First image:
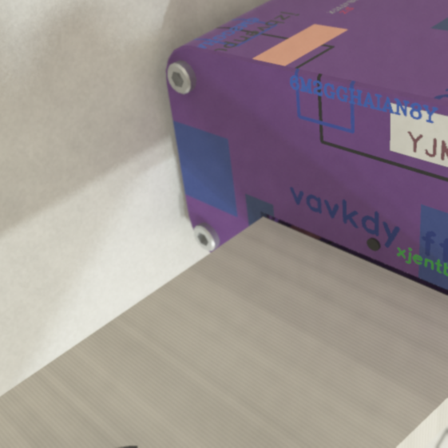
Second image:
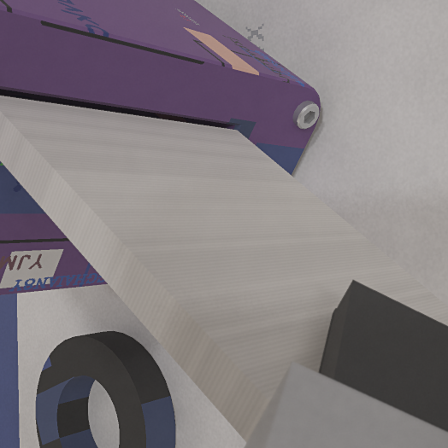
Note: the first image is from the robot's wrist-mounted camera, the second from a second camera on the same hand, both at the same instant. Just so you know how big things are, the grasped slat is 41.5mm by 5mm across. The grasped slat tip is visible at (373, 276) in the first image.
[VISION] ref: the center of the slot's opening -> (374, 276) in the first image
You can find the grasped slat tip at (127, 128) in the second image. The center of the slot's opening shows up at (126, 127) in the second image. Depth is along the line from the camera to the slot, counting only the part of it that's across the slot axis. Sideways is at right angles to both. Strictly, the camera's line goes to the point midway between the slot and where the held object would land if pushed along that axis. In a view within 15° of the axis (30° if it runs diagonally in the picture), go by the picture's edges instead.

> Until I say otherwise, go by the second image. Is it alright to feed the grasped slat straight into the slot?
Yes. It's lined up and straight, so guide it straight in.
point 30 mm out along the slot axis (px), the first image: (232, 391)
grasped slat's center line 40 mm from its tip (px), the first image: (174, 435)
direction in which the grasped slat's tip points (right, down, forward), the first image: [0.79, -0.47, 0.39]
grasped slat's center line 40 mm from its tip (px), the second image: (300, 291)
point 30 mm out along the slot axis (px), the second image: (250, 243)
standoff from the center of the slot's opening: 0.2 mm
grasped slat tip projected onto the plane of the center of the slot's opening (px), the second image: (126, 128)
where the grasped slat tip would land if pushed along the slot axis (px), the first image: (374, 275)
